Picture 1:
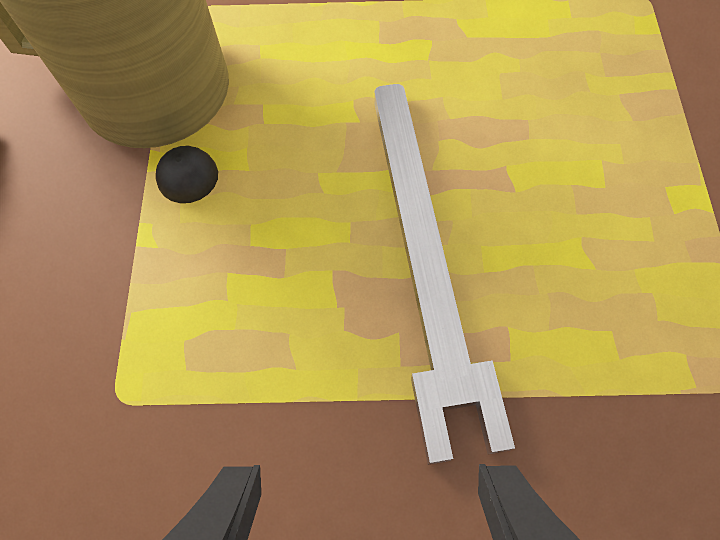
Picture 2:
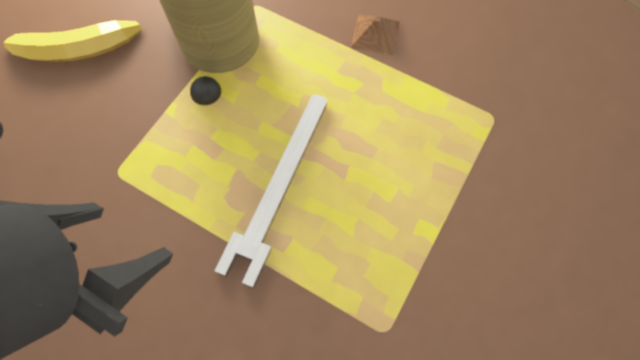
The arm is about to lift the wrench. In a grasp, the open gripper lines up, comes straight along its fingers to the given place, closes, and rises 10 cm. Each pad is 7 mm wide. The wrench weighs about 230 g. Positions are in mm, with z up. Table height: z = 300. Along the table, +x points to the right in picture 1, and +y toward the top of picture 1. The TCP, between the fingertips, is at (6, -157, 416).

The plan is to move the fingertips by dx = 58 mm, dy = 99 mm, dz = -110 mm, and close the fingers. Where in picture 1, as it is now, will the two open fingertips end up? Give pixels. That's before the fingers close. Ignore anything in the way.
(444, 263) and (545, 262)

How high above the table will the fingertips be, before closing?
5 mm

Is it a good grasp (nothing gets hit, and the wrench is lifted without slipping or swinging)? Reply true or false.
false

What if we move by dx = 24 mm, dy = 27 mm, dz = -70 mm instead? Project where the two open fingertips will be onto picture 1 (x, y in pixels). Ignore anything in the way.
(370, 407) and (505, 406)

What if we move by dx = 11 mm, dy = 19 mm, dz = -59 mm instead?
(332, 426) and (477, 425)

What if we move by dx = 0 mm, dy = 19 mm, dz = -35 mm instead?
(287, 414) and (450, 413)

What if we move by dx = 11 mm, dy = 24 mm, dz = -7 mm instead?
(317, 375) and (510, 374)
